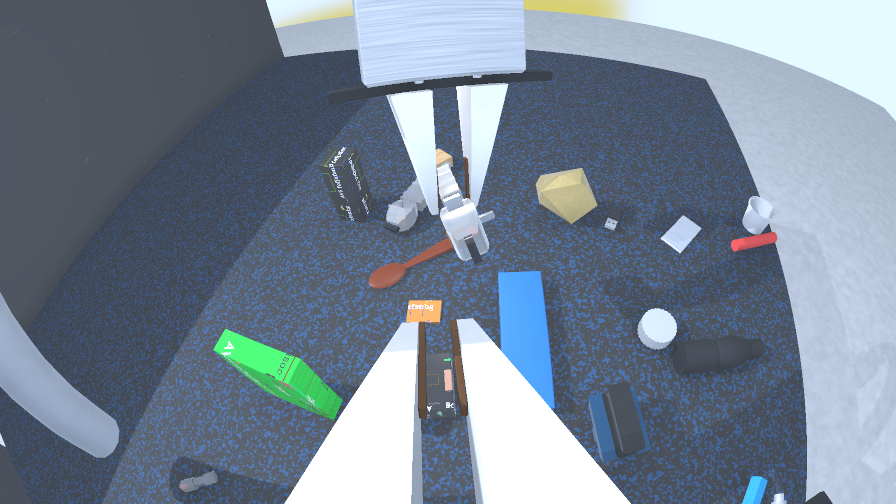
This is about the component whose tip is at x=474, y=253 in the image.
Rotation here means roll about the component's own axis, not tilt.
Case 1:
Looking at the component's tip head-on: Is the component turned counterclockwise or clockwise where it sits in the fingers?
Counterclockwise

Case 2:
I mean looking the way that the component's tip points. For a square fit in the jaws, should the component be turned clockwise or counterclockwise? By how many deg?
18° counterclockwise

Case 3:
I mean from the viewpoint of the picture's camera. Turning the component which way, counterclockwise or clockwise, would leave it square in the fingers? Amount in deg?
18° clockwise

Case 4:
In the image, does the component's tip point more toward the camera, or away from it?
Toward
